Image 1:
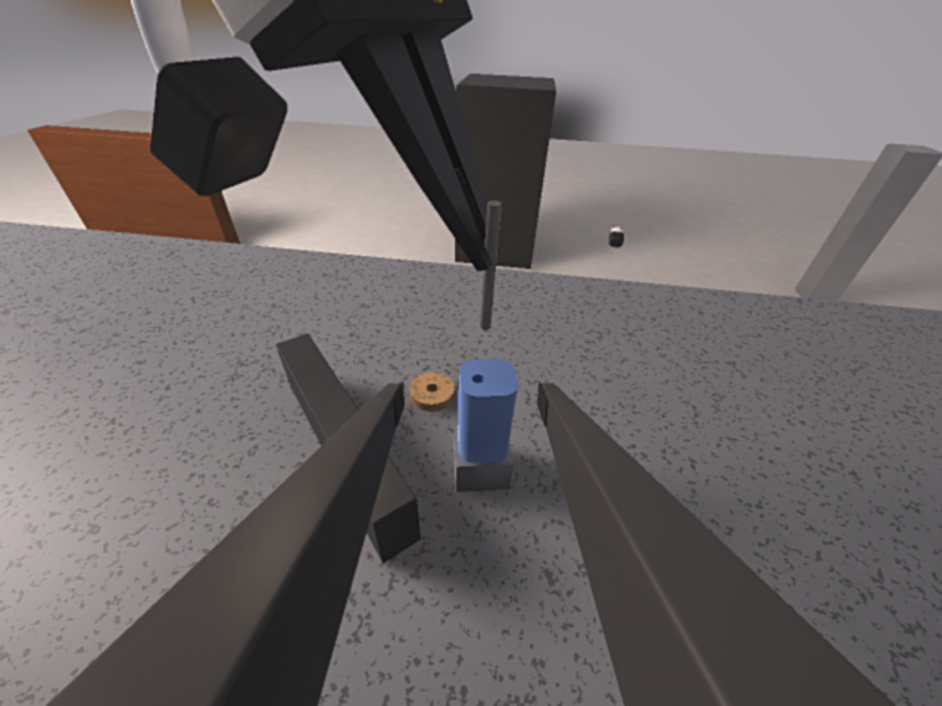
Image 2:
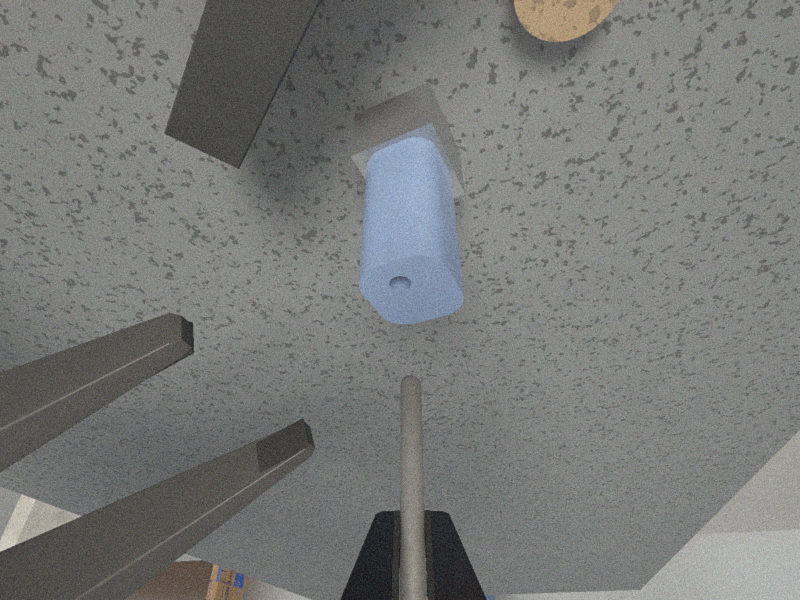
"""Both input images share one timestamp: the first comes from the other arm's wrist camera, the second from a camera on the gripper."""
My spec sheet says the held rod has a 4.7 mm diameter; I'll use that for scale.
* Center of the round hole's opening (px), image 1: (478, 378)
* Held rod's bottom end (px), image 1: (485, 329)
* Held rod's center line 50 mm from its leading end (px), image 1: (493, 212)
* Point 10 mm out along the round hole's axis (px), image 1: (479, 362)
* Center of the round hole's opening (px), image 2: (400, 283)
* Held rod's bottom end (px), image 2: (410, 376)
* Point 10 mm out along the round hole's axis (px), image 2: (400, 314)
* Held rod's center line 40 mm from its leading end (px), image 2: (413, 574)
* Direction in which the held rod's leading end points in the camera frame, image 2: [0.00, -0.79, 0.61]
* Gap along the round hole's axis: 27 mm
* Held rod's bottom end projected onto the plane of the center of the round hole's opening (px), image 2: (409, 286)
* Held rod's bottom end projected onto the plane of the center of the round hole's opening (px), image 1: (481, 376)
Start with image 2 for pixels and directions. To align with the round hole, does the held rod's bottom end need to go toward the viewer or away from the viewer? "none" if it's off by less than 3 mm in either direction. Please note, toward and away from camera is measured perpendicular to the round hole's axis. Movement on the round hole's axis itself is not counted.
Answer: none
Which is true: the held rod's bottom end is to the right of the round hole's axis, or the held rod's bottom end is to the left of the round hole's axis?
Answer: Right
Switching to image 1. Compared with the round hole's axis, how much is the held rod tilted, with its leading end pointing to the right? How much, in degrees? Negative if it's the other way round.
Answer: 0
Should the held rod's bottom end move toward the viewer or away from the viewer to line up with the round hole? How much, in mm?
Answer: Toward, 2 mm
